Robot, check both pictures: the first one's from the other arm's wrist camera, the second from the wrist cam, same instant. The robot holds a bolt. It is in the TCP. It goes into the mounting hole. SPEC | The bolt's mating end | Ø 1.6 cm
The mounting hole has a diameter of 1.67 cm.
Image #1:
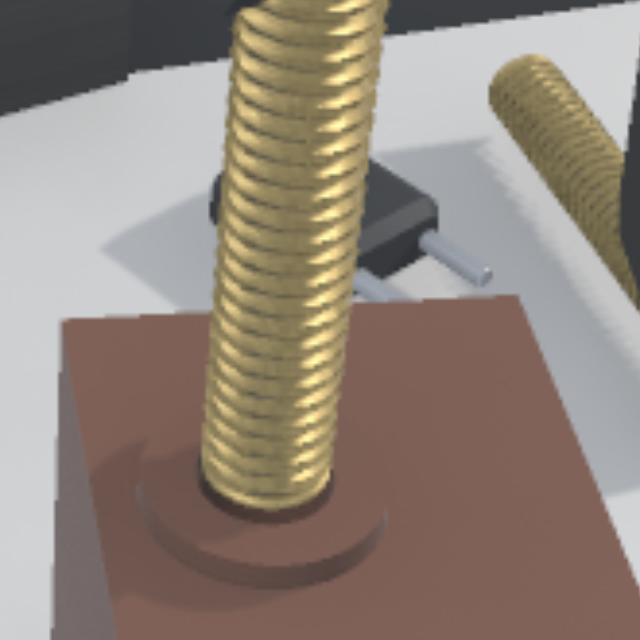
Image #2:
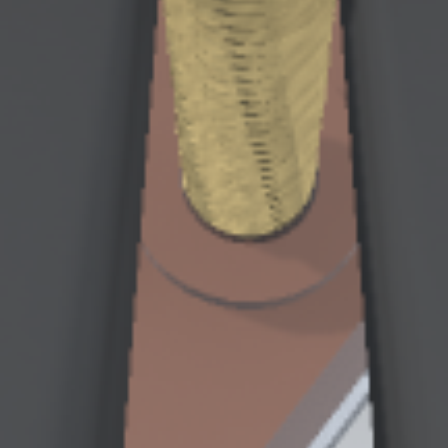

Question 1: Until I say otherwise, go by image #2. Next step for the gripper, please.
It's lined up and straight, so slide it straight in.

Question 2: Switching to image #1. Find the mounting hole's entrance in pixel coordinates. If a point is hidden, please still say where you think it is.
(265, 475)

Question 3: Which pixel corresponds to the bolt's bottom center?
(265, 467)

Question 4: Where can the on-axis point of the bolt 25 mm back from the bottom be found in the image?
(281, 305)

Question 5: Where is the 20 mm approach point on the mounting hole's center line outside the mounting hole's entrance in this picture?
(277, 347)

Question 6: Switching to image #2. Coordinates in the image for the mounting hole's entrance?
(249, 174)

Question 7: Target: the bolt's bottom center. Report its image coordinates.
(248, 173)

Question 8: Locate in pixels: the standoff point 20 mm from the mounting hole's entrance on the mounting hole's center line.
(249, 119)

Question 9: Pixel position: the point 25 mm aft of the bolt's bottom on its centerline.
(248, 102)

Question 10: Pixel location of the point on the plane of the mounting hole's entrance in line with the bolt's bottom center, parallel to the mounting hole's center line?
(248, 176)

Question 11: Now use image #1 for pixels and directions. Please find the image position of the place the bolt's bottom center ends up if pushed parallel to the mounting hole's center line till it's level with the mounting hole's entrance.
(264, 474)

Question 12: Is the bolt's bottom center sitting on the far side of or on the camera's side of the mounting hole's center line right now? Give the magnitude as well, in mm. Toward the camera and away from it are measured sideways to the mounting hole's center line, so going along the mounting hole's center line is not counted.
0.2 mm to the far side
